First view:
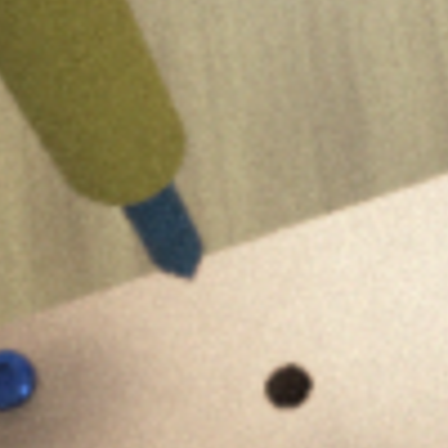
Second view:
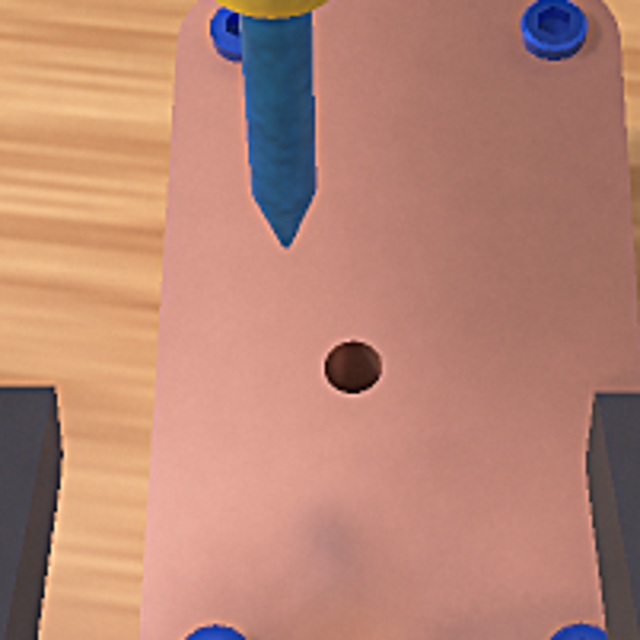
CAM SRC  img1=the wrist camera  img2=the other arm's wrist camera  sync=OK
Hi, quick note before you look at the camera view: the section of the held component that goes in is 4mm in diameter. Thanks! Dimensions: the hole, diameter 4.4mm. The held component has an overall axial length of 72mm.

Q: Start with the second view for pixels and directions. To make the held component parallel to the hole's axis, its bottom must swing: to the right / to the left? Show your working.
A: Bottom at (286, 244)
20 mm back along its center line: (276, 31)
If it were straight, that would be at (262, 55)
The difference has a component of 16.0 px to the right
At about 18.2 px/mm, that's 16.0 / 18.2 = 0.9 mm
Its top leans asin(0.9 / 20) = 3° that way, so its bottom points to the left
Answer: Right

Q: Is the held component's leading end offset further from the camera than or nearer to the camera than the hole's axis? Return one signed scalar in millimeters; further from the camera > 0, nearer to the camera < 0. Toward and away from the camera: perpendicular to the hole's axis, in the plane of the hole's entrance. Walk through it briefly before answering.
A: The second view: bottom at (286, 244), hole at (353, 367)
The first view: bottom at (191, 277), hole at (288, 387)
Let g be the gap along the axis, d the offset away from the second view's camera, and s the offset to the right in the second view
s ≈ -3.8 mm
In the second view it looks 8.1 mm out along the axis: 0.46 g + 0.89 d + 0.03 s = 8.1
In the first view it looks -0.8 mm across the axis (right is positive): 0.97 d - 0.23 s = -0.8
Solving: g = 21.2 mm, d = -1.7 mm
Answer: -1.7

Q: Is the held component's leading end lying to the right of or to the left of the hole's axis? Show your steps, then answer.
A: Bottom at (286, 244), hole at (353, 367)
Gap along the axis ≈ 21.1 mm
Pushed straight in, it lands at (304, 392)
Its miss has a component of 50.6 px to the left
Scale that way ≈ 13.45 px/mm
Offset = 50.6 / 13.45 = 3.8 mm
Answer: Left

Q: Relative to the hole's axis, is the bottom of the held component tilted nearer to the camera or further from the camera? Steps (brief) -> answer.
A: If it were straight, the held component would be seen about 31° from end-on
It's seen about 36° from end-on
Its top leans 36 - 31 = 5° further from the camera, so its bottom points nearer to the camera
Answer: Nearer
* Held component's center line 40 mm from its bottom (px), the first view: (69, 50)
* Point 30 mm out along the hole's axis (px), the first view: (198, 269)
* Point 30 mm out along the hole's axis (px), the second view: (336, 138)
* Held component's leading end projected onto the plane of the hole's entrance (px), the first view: (255, 359)

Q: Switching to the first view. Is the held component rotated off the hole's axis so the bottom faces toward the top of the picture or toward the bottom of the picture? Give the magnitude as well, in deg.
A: 0 degrees

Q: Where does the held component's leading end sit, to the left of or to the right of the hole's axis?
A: Left
